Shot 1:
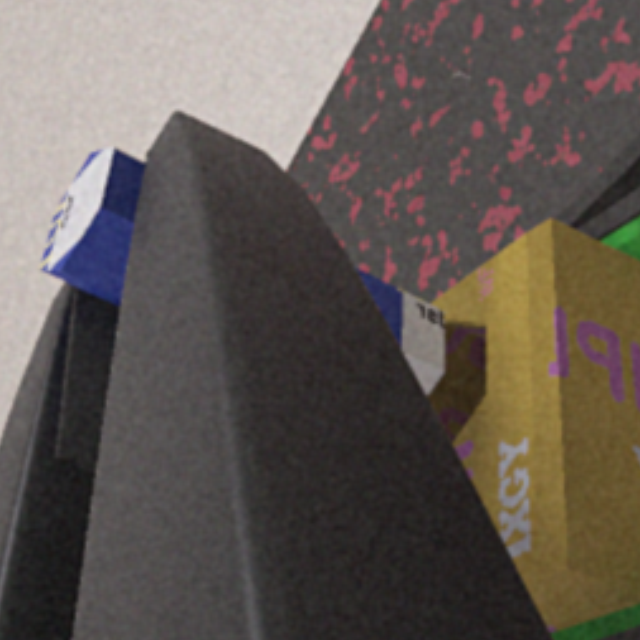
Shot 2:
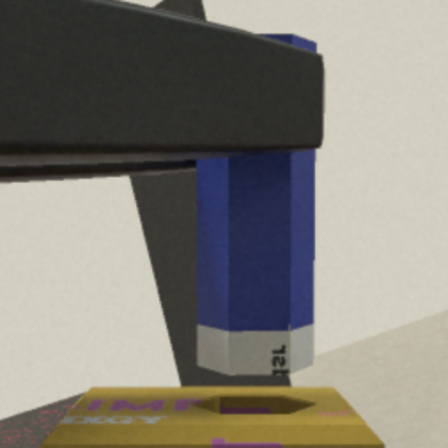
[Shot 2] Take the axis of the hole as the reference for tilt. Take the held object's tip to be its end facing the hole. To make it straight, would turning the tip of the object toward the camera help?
Yes
